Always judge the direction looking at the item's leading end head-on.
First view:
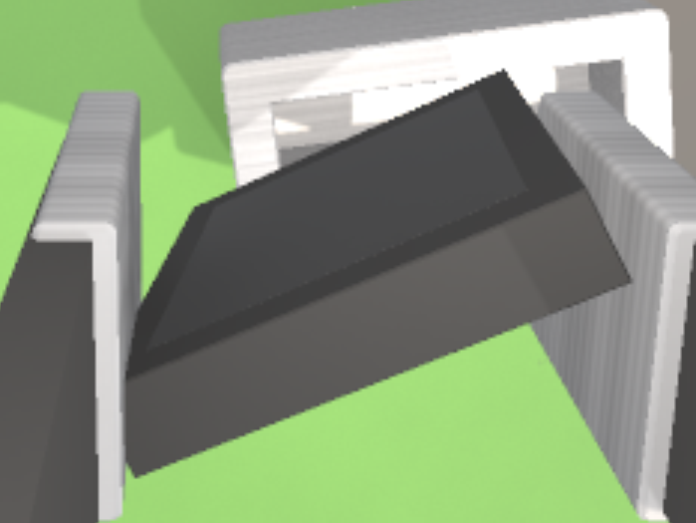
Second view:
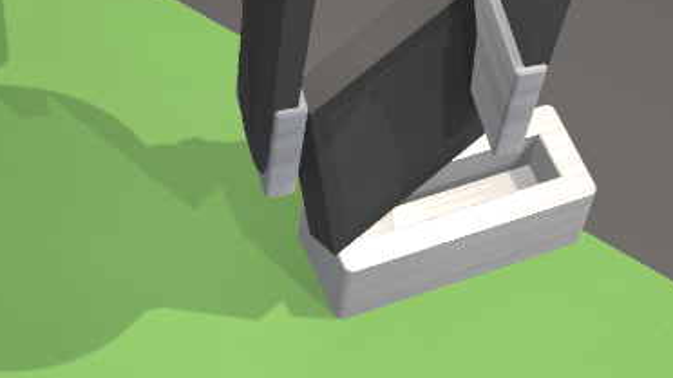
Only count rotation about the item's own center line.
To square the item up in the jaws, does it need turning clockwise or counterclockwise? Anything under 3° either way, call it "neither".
Counterclockwise

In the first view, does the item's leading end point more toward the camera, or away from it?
Away

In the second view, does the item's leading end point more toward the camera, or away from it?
Away

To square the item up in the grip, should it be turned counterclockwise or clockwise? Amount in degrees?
Counterclockwise, 27°
